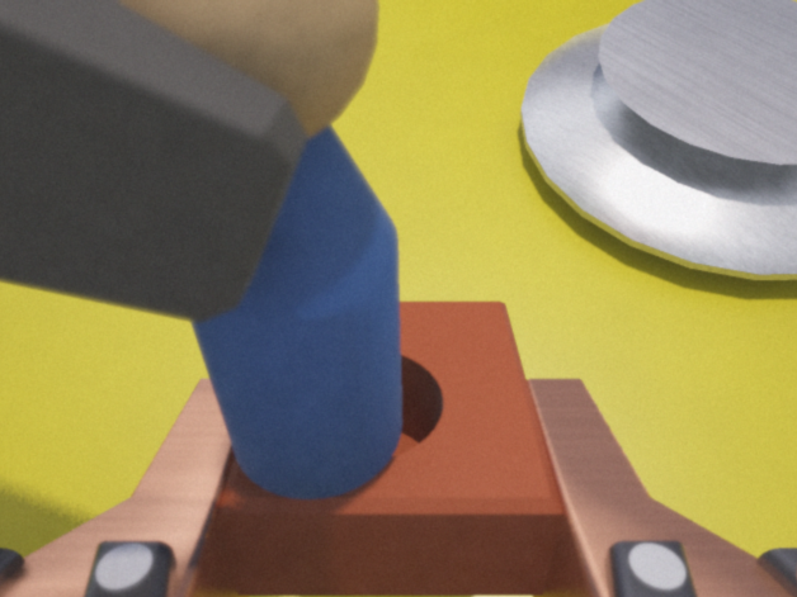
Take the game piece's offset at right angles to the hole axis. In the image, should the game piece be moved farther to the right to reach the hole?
Yes
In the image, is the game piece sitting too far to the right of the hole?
No
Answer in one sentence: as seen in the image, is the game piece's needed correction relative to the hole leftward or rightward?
Its needed correction is rightward.
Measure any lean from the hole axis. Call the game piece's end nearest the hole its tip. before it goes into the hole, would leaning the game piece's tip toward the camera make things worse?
no
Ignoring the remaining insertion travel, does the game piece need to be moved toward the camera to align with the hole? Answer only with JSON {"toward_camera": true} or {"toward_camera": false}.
{"toward_camera": false}
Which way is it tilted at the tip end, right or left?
right
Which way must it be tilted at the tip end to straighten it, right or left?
left
